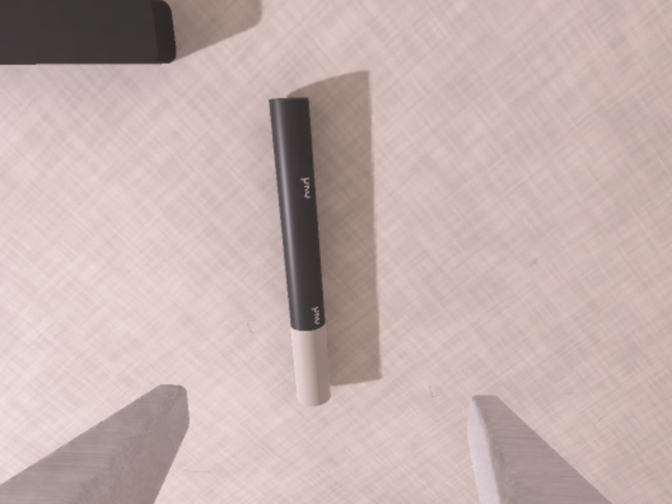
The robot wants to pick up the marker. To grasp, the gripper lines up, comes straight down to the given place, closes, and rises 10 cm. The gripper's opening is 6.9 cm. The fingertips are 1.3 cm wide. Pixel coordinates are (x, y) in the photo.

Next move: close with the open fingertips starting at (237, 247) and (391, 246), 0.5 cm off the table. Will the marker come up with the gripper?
Yes
